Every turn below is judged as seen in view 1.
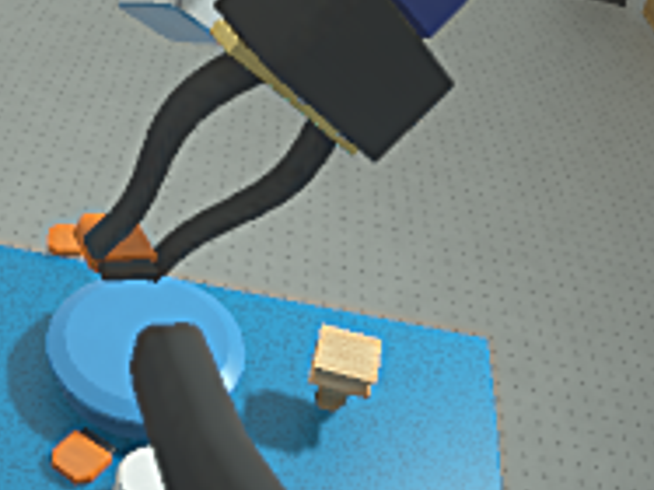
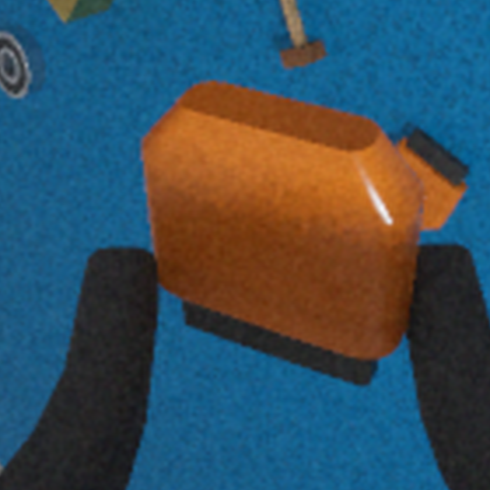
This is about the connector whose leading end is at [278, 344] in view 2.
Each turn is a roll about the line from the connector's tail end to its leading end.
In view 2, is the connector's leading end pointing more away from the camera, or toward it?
Away
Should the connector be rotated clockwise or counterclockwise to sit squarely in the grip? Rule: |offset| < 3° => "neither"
Clockwise
